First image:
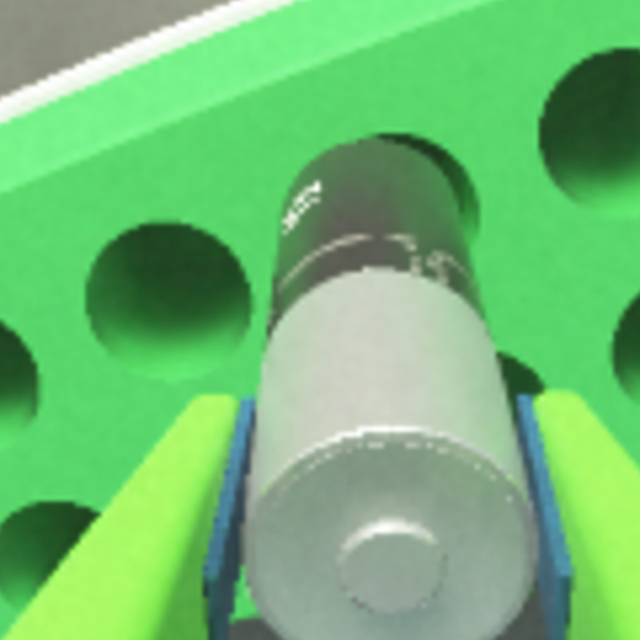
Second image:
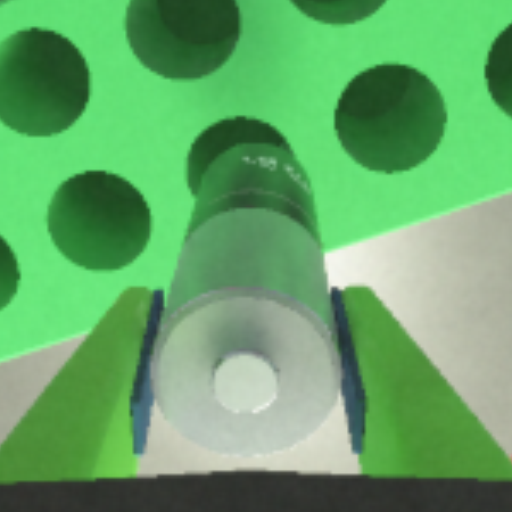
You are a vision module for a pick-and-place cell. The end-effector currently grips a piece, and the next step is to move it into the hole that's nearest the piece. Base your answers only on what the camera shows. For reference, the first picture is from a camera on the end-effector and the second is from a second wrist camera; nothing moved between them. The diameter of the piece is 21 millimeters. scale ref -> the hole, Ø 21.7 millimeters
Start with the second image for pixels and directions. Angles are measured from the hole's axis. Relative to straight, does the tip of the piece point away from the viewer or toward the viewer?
away
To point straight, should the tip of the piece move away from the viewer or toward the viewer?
toward
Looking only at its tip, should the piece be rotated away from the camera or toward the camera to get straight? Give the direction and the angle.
Toward the camera, 2°
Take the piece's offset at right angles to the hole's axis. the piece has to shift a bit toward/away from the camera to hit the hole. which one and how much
toward, 2 mm
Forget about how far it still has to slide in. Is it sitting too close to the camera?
No
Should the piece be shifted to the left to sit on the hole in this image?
Yes
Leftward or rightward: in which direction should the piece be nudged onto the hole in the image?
Leftward
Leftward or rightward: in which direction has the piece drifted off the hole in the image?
Rightward
